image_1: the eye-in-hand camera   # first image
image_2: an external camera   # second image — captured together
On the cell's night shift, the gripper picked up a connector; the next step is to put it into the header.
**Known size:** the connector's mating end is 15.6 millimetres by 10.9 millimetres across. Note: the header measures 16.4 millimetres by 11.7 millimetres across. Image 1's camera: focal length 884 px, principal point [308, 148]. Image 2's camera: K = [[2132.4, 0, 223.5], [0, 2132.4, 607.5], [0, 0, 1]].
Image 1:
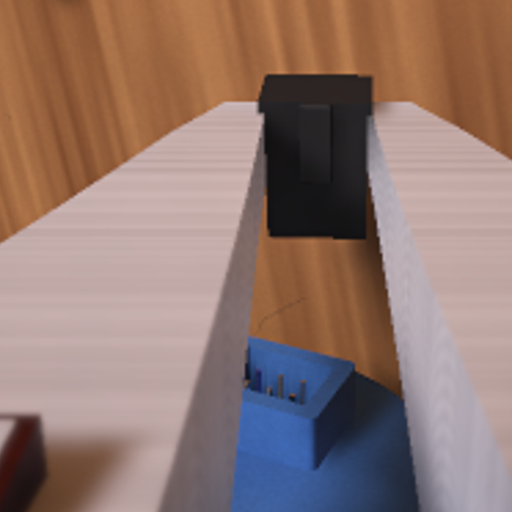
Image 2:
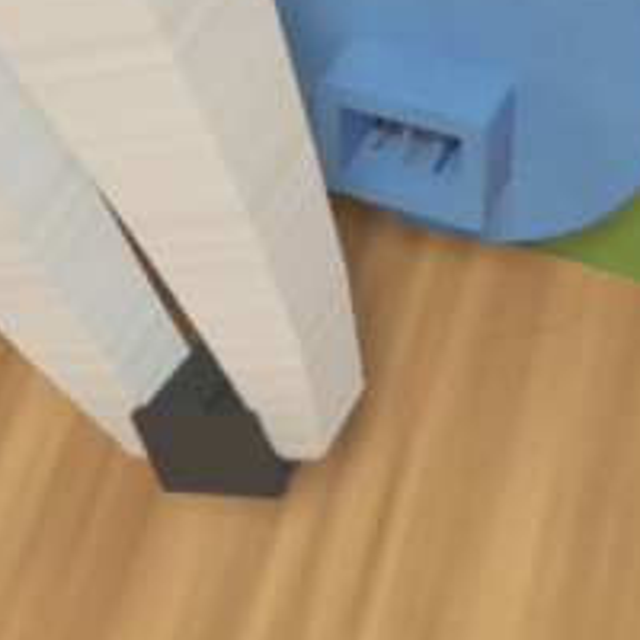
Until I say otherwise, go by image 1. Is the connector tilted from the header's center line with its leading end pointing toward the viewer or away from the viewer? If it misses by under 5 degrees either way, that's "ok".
Away

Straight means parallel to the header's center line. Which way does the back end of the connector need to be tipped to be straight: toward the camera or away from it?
The back end needs to be tipped away from the camera.

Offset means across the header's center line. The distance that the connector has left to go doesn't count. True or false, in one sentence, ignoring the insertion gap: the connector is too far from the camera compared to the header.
True, it is too far from the camera.

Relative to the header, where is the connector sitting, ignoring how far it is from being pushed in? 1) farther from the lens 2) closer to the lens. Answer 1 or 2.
1

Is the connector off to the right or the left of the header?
It's off to the right.

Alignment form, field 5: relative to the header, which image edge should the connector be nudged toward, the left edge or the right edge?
Left edge

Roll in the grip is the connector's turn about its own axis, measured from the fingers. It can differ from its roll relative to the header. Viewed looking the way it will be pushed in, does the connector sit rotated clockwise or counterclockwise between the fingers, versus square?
clockwise

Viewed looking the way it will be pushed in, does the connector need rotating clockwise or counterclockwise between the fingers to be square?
counterclockwise

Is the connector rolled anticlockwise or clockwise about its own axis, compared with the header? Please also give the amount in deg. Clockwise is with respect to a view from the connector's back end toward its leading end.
Anticlockwise, 21 degrees

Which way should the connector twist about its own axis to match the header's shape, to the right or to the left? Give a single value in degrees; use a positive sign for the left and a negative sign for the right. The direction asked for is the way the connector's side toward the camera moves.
+21
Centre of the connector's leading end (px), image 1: [318, 221]
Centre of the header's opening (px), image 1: [275, 373]
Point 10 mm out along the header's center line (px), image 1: [274, 319]
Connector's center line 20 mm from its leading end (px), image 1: [317, 110]
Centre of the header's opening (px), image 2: [400, 157]
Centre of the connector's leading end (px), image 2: [299, 338]
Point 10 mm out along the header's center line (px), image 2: [367, 210]
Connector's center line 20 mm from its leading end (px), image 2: [219, 438]
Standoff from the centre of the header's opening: 23.7 mm
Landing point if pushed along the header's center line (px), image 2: [378, 211]
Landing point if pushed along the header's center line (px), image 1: [318, 348]

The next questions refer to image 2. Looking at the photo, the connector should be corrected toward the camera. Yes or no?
Yes

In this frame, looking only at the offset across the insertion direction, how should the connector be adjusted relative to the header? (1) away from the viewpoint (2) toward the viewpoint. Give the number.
2

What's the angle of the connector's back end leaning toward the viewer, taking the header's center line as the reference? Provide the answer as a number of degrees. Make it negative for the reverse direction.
+5
